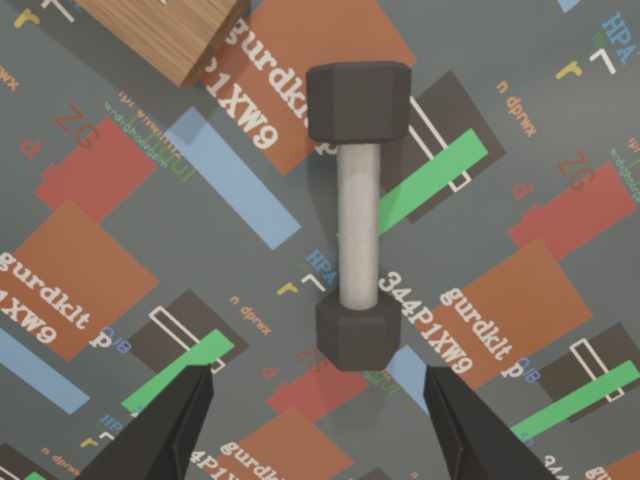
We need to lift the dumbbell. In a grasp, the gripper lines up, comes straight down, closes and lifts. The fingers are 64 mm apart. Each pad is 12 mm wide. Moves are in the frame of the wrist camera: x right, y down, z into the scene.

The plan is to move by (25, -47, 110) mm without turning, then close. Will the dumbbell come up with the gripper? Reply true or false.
false

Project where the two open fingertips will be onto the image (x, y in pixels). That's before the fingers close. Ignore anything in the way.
(307, 231) and (417, 232)

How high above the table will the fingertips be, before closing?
31 mm

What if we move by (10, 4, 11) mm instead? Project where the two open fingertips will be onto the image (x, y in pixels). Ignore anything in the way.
(250, 378) and (444, 380)

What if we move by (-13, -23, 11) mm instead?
(181, 297) and (374, 299)

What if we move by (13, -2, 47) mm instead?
(272, 333) and (423, 334)

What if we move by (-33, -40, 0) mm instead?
(103, 244) and (314, 246)
